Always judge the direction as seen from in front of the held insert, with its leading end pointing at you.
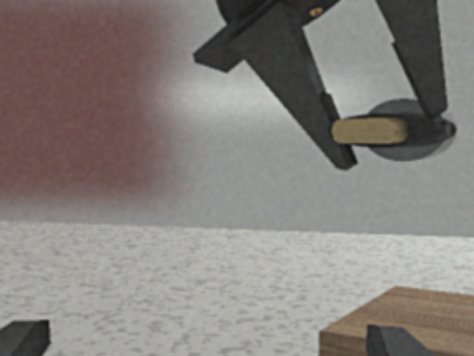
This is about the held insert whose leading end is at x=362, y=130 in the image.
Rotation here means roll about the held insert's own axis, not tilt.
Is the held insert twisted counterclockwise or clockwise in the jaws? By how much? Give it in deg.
Clockwise, 29.3 degrees
